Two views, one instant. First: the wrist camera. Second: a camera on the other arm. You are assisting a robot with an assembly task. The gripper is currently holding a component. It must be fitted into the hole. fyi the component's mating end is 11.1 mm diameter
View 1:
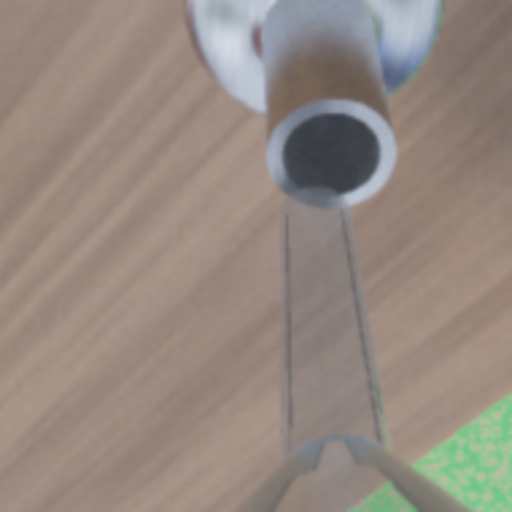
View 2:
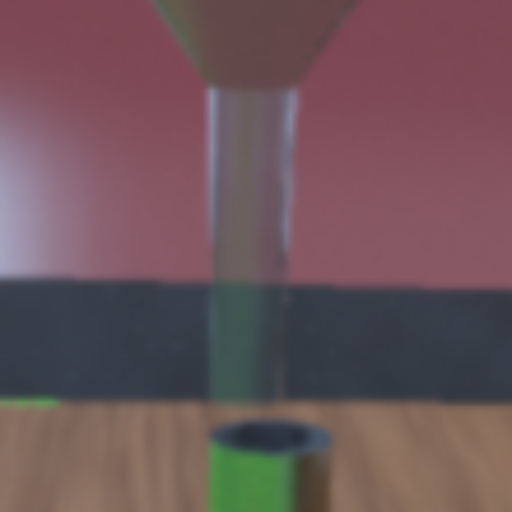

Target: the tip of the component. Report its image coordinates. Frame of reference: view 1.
(314, 216)
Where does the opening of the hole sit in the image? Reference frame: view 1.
(331, 156)
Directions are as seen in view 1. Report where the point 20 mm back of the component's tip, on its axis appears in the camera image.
(324, 325)
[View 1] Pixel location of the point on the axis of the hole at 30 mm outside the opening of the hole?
(350, 322)
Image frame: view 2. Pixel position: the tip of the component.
(246, 399)
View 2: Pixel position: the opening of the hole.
(270, 436)
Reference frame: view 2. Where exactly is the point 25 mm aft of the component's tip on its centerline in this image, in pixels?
(249, 210)
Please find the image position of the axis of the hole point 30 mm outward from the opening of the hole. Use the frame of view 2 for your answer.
(275, 203)
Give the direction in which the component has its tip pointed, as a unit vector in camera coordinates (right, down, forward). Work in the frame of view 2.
[-0.02, 0.99, 0.10]
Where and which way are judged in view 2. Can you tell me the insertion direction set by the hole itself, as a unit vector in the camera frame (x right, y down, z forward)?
[-0.02, 0.99, 0.10]
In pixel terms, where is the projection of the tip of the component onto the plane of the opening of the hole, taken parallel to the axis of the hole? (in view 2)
(245, 421)
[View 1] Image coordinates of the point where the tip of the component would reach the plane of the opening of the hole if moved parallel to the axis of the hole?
(313, 201)
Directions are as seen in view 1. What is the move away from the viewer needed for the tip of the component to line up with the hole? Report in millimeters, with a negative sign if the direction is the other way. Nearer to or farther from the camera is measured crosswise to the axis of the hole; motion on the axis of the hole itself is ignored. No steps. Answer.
-7
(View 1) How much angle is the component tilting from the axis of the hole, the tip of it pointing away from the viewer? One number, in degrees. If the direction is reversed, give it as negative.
0
